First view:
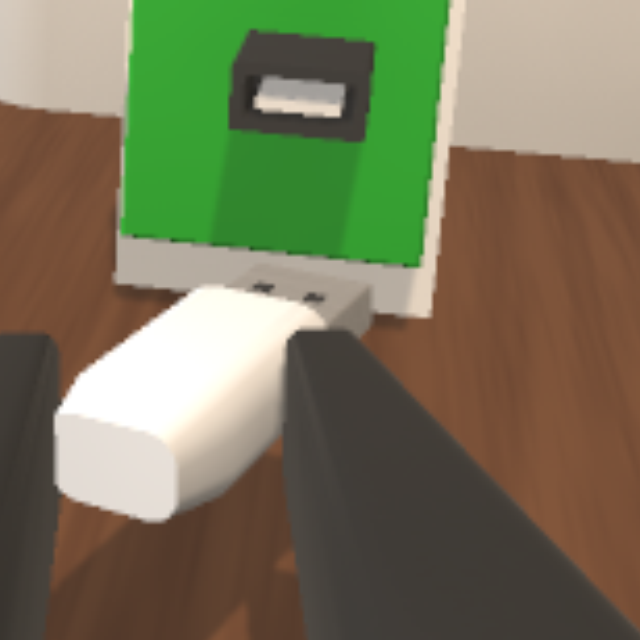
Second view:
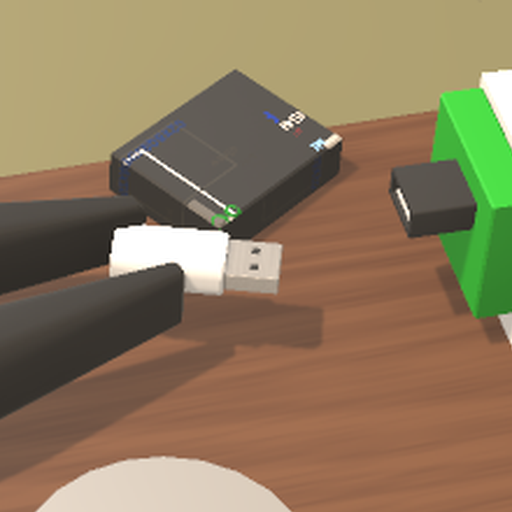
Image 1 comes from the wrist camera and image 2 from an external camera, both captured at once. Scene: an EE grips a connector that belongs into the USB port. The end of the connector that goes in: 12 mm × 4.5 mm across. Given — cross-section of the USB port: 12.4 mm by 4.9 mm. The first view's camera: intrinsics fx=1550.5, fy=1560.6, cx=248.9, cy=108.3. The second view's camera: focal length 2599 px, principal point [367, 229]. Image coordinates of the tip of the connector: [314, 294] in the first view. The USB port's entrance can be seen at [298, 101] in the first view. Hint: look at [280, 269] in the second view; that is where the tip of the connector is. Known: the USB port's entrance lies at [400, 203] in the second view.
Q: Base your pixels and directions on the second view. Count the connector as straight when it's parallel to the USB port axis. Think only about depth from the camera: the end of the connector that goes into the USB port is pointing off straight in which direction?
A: Toward the camera
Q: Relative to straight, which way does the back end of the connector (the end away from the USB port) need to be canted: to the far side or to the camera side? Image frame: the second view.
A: Camera side
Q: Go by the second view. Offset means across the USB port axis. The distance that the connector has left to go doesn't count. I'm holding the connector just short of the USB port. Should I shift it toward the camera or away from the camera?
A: I should shift it toward the camera.
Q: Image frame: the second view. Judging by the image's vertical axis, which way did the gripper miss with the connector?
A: Down
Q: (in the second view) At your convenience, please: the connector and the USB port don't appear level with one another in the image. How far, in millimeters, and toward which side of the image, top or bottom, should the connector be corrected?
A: Toward the top, 10.6 mm
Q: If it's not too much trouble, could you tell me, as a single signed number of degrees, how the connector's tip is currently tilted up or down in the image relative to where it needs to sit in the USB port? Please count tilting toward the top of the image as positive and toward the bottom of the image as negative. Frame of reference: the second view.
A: -14°
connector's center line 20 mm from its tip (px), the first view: [216, 376]
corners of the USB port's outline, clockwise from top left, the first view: [244, 74], [356, 85], [352, 128], [241, 117]
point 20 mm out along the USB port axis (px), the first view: [282, 156]
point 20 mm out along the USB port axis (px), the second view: [314, 215]
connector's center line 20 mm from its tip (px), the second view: [190, 260]
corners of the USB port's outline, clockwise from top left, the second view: [393, 176], [410, 214], [407, 230], [391, 191]
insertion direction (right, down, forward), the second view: [0.95, -0.14, 0.27]
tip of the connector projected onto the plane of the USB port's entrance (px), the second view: [401, 250]
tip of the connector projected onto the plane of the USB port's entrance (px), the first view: [331, 196]
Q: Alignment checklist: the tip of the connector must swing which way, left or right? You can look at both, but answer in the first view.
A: left
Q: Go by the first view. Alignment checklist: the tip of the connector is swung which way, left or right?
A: right
